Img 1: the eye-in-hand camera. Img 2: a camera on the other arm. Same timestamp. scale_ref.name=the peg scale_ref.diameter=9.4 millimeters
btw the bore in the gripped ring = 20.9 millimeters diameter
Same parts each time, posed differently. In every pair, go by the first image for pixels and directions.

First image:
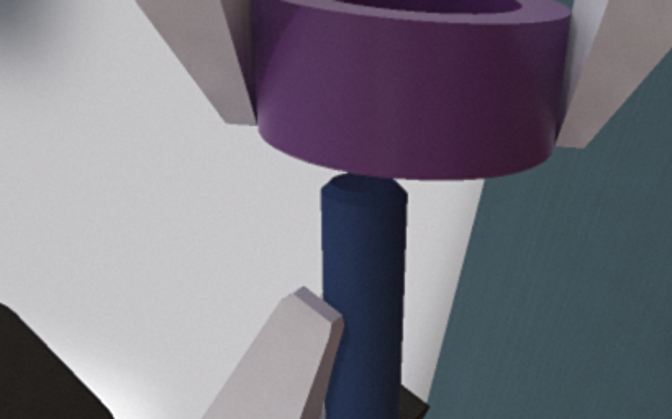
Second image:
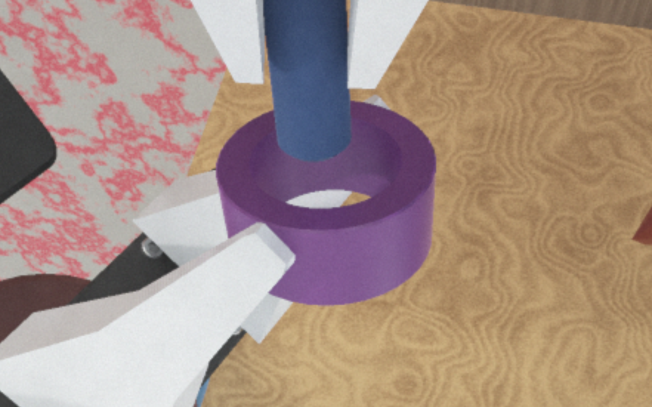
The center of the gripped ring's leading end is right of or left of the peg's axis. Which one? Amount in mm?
Right, 4 mm
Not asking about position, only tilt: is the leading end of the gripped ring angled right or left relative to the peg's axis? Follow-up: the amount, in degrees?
0°
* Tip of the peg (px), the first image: (364, 182)

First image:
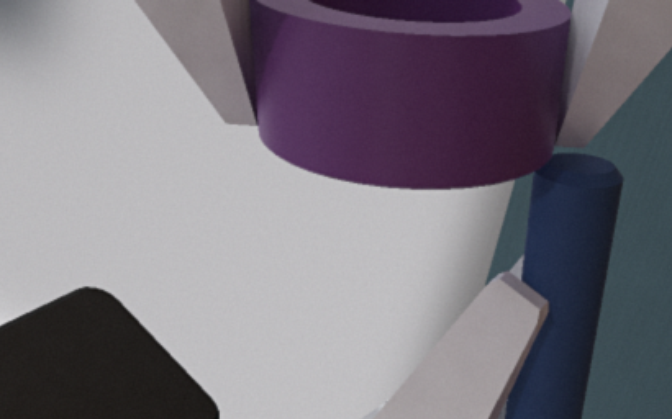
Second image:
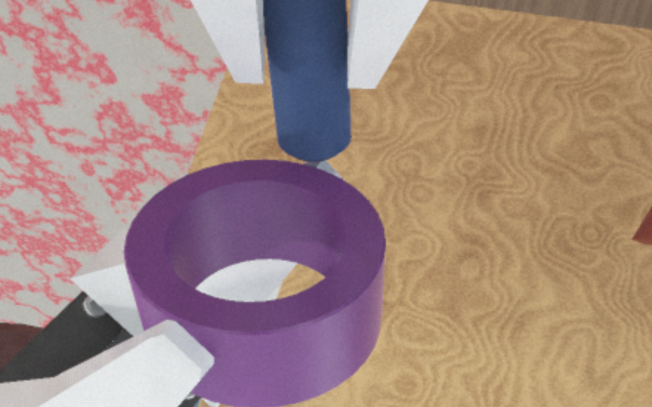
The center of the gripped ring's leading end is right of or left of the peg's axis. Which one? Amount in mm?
Left, 18 mm
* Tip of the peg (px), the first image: (580, 163)

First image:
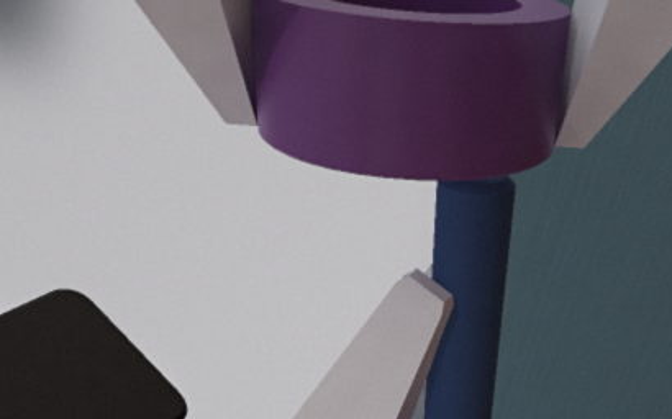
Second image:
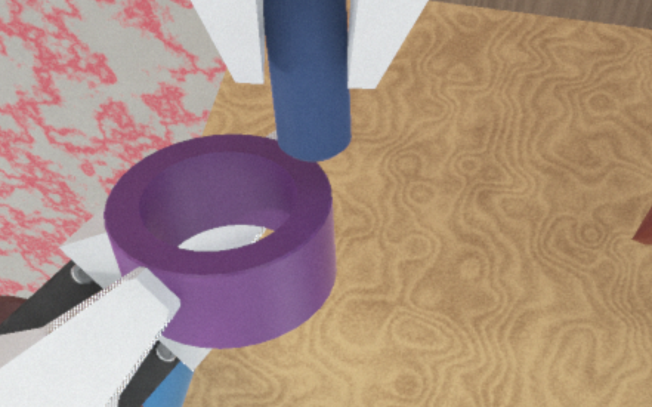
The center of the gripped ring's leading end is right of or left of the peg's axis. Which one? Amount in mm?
Left, 8 mm
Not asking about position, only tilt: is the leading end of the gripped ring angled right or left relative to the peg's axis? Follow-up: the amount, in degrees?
0°
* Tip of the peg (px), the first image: (477, 173)
